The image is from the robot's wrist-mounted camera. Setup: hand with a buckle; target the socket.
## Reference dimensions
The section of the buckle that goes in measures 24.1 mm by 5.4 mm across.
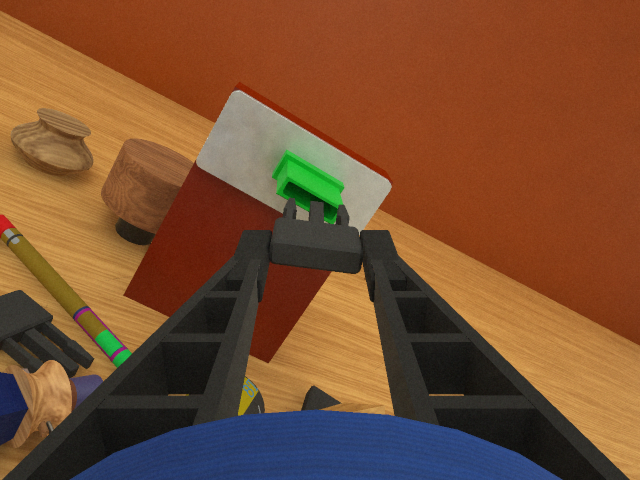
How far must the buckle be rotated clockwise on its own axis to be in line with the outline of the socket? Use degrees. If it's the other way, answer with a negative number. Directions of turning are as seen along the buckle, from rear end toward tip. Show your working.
Across its tip, its midline runs from (287, 204) to (343, 211)
Matched to the socket, that would run from (291, 193) to (339, 221)
So it's rolled about 24° anticlockwise
=> +24

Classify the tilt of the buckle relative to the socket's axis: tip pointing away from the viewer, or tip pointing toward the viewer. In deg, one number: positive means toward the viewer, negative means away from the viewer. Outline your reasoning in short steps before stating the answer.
If it were straight, the buckle would be seen about 20° from end-on
It's seen about 19° from end-on
Its rear end leans 20 - 19 = 1° toward the viewer, so its tip points away from the viewer
=> -1

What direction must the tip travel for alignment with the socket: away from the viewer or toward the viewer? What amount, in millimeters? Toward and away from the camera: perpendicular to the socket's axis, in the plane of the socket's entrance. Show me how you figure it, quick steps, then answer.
Tip at (316, 207), socket at (310, 201)
Gap along the axis ≈ 19.0 mm
Pushed straight in, it lands at (313, 192)
Its miss has a component of 7.9 px toward the viewer
Scale that way ≈ 2.27 px/mm
Offset = 7.9 / 2.27 = 3.5 mm
=> away, 3.5 mm

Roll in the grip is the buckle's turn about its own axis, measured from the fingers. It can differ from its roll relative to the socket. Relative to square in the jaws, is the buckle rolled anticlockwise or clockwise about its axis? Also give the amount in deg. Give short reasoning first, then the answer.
Across its tip, its midline runs from (287, 204) to (343, 211)
Square in the fingers, that would run from (287, 207) to (344, 207)
So it's rolled about 8° clockwise
=> clockwise, 8°

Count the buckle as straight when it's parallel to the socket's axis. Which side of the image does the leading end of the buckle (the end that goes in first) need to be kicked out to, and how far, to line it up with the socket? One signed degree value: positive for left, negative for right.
2°

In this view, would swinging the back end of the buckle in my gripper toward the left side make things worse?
Yes
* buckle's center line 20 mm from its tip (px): (316, 226)
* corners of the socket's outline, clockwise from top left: (288, 180), (339, 209), (331, 220), (281, 192)
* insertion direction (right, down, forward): [-0.05, -0.38, 0.92]
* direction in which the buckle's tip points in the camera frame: [0.00, -0.37, 0.93]
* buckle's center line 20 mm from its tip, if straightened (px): (318, 227)
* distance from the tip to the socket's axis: 3.9 mm
